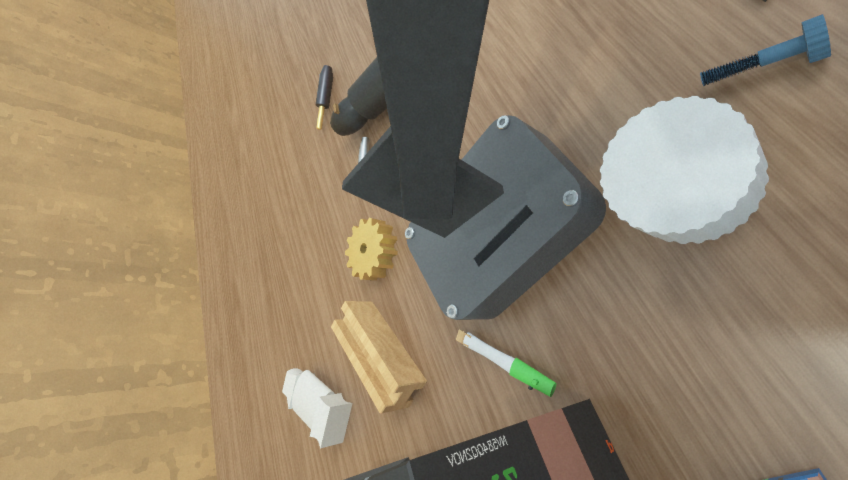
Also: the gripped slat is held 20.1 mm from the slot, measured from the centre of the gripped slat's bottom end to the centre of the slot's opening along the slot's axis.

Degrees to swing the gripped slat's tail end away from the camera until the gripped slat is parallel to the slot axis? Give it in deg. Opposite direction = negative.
-15.0

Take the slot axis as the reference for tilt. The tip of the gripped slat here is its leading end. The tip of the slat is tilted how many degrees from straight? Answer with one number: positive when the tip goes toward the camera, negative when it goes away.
+15.0°

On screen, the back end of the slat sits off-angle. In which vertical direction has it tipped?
Up

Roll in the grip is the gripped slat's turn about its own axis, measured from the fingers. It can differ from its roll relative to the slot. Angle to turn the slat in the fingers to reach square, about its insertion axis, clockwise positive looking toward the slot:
+2.6°

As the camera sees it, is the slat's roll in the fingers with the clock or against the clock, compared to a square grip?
against the clock

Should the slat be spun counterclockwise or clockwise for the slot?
Counterclockwise

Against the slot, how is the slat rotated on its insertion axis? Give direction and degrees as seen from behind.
Clockwise 14.4°

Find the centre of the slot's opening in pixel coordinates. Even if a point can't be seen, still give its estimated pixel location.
(501, 237)

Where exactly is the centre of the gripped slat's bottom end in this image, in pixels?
(472, 213)

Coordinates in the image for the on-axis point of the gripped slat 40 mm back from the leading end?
(380, 163)

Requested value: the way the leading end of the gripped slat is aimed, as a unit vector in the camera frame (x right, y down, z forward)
[0.78, 0.36, 0.51]

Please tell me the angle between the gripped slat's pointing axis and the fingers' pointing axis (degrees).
51.5°

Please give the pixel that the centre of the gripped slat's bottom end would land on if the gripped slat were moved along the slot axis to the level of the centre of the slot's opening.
(503, 222)

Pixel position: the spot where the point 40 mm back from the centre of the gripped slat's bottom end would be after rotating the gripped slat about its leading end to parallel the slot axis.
(389, 189)
